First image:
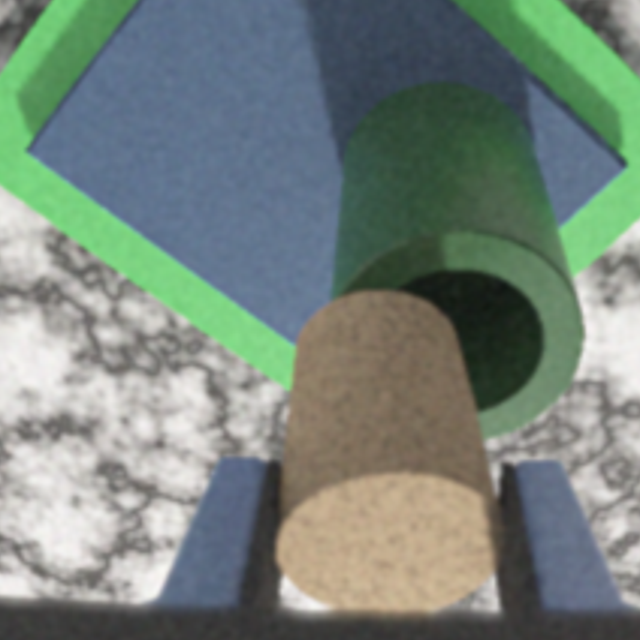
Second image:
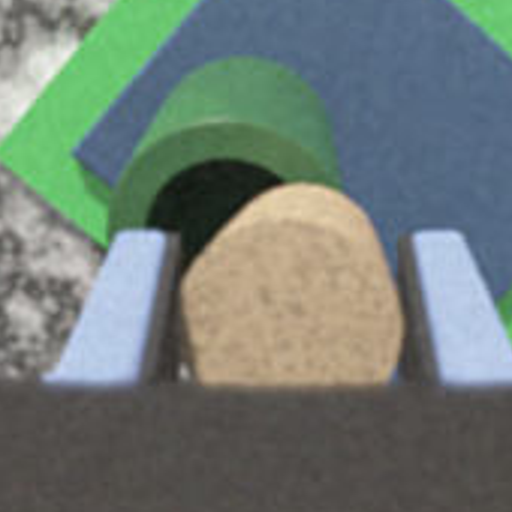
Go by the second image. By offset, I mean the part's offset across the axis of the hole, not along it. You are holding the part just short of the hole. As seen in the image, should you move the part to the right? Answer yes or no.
No
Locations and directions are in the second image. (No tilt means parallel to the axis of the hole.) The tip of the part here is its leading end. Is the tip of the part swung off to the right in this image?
Yes.
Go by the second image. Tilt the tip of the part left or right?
Left
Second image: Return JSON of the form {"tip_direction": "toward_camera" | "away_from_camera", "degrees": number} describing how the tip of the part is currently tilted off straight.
{"tip_direction": "away_from_camera", "degrees": 6}
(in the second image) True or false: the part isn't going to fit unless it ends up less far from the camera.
True
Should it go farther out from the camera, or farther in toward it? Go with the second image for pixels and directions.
Farther in toward the camera, 1 mm.
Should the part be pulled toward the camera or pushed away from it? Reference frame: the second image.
pulled
